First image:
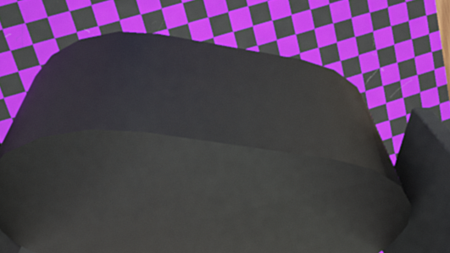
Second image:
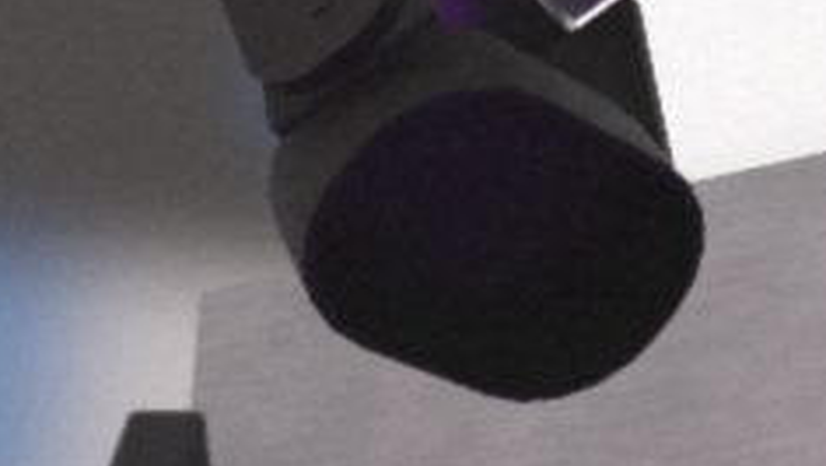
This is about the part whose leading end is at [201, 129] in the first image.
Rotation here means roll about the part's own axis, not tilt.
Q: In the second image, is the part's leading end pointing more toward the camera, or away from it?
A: toward
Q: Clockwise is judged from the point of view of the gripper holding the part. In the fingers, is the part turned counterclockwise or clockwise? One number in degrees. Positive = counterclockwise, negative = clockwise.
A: -13
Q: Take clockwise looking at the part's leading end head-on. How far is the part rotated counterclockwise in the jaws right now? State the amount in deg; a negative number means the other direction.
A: 13
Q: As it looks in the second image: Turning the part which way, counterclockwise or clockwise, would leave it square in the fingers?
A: clockwise
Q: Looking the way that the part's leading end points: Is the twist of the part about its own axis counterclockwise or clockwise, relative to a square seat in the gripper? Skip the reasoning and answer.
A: clockwise
